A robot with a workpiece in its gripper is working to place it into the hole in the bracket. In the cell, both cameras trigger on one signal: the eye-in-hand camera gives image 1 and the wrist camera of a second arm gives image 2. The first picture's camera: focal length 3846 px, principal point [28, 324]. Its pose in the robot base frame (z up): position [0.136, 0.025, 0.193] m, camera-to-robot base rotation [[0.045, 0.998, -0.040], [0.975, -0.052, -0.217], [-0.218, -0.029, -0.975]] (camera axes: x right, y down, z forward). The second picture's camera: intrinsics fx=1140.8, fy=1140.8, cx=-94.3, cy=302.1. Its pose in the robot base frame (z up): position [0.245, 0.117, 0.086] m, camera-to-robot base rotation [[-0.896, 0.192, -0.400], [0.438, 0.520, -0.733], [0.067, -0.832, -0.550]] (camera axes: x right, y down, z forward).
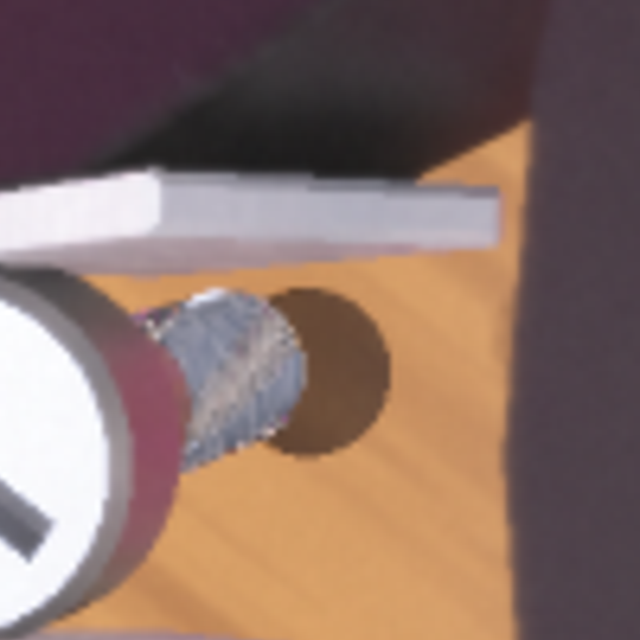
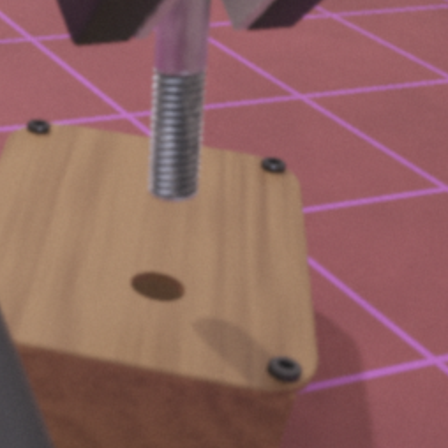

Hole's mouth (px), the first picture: [306, 372]
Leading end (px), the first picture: [231, 368]
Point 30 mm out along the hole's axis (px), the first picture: [211, 361]
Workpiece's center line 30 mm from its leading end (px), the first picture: [44, 429]
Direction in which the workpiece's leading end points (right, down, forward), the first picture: [0.31, -0.07, 0.95]
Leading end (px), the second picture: [173, 192]
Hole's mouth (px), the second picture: [157, 286]
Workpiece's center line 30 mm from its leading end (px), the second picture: [183, 5]
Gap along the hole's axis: 17.0 mm
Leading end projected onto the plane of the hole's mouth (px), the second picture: [153, 282]
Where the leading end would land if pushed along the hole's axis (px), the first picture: [284, 374]
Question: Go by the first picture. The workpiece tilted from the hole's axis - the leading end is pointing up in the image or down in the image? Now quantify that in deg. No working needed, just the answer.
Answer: Up, 6 degrees
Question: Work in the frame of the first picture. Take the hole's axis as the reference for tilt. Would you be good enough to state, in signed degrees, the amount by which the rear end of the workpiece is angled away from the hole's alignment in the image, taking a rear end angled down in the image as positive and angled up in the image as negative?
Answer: +6°
